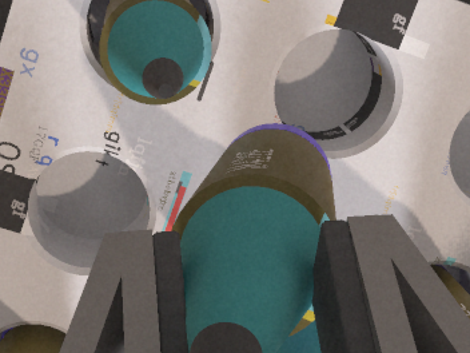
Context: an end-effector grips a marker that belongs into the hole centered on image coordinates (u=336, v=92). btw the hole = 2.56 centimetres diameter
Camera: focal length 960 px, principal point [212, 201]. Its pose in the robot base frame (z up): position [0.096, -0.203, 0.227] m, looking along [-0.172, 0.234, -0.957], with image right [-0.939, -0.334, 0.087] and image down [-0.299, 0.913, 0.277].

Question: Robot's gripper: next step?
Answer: Swing the marker's back end 11 degrees right and 6 degrees toward the bottom of the picture, pivoting on its leading end. Shift the marker 19.3 mm right and 6.6 mm toward the top of the picture. Then slide it straight in.
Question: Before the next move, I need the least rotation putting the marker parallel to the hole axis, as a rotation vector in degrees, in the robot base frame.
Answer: [-2, -12, 0]
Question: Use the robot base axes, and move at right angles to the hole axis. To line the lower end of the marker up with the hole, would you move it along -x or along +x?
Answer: -x
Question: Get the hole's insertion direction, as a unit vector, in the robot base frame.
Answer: [0.00, 0.00, -1.00]
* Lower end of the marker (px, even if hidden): [274, 179]
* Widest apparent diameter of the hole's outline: 125 px
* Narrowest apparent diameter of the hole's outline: 118 px
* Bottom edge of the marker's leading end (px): [273, 228]
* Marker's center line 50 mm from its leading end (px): [255, 247]
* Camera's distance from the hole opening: 20.1 cm
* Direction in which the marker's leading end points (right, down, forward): [0.11, -0.18, 0.98]
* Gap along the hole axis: 43.6 mm
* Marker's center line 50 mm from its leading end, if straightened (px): [339, 291]
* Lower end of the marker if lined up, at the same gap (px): [392, 137]
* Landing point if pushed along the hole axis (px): [243, 125]
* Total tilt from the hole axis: 12 degrees
